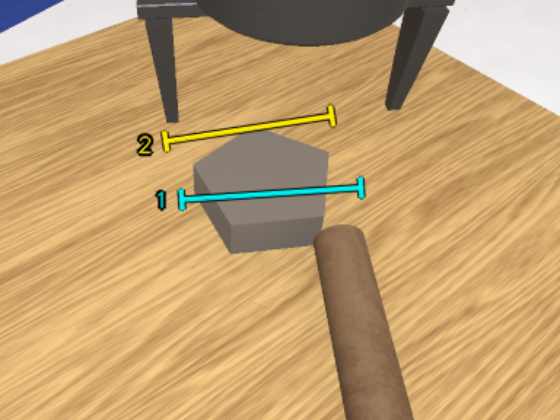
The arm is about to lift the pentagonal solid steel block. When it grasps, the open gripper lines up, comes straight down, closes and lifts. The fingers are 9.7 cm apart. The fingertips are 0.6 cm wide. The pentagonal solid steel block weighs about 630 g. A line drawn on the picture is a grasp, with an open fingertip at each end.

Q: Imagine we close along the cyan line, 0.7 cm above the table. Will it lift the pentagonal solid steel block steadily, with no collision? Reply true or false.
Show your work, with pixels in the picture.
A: Open fingertips: (181, 199) and (361, 187)
Way in: clear.
The fingers overlap it by 1.6 cm from their tips.
Width at the pads: 6.8 cm
Once gripped, the pads press on it about 20° from head-on.
Weight: about 630 g
Center of mass: (264, 189), 0.1 cm horizontally from the middle of where it's gripped
The pads can hold that.
Answer: true
